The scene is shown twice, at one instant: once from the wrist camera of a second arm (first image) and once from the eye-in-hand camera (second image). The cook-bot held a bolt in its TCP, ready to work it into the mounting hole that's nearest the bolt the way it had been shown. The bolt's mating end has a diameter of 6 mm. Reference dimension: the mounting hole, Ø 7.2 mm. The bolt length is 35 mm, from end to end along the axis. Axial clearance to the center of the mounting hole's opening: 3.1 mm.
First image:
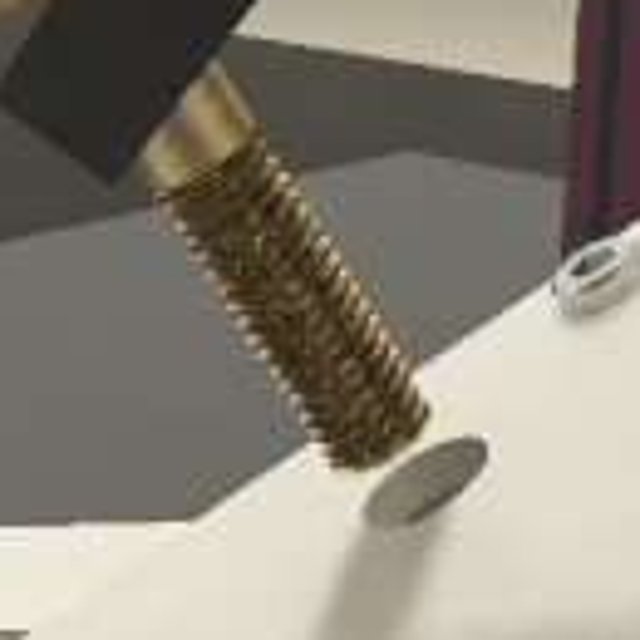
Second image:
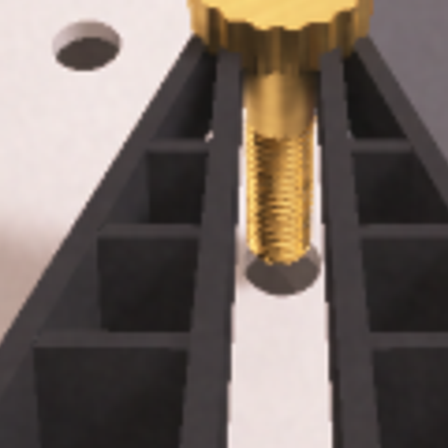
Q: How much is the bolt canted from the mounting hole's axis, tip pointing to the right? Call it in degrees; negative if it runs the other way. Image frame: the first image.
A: 0
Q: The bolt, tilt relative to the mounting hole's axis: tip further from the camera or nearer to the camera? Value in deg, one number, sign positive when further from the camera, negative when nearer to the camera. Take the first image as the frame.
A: 0
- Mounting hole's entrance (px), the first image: (424, 482)
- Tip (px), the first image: (383, 440)
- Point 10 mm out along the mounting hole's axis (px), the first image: (322, 322)
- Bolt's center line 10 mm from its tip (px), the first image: (280, 278)
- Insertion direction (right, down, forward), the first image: [0.50, 0.81, 0.31]
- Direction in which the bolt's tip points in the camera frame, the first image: [0.50, 0.81, 0.31]
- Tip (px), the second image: (279, 239)
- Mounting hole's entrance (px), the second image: (282, 264)
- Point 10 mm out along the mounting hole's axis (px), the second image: (282, 196)
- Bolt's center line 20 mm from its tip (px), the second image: (279, 91)
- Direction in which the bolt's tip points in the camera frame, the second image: [0.00, 0.69, 0.72]
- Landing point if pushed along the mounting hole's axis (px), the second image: (279, 259)
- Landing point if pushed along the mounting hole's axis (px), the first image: (414, 488)
